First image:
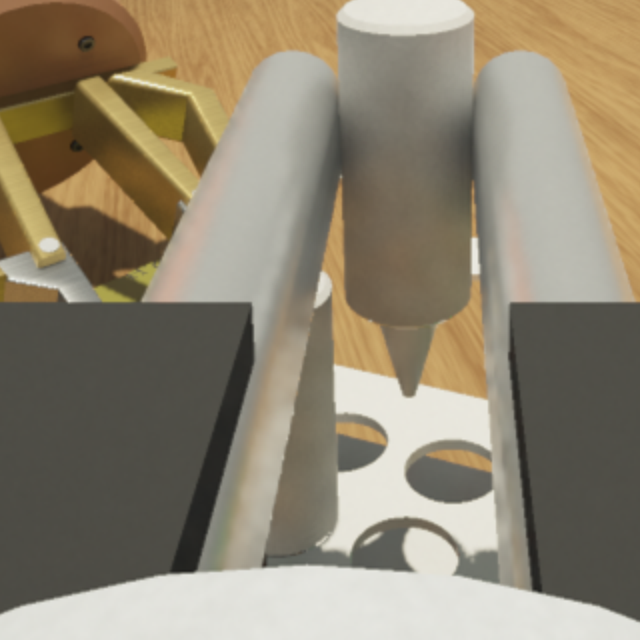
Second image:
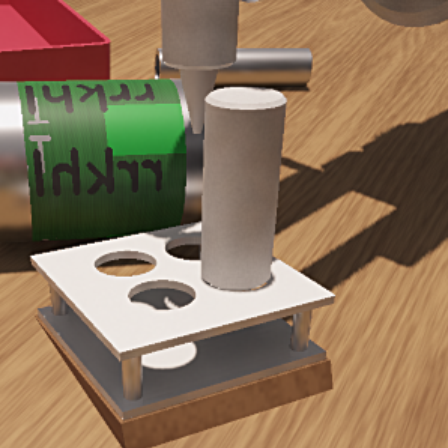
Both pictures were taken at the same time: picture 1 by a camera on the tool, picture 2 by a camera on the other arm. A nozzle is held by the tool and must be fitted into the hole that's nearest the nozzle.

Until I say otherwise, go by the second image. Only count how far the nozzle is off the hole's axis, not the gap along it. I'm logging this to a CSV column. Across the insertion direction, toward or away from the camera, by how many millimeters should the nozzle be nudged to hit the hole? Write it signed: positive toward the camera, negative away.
1.7
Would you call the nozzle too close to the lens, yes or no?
No
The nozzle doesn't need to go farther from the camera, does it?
No, it doesn't.
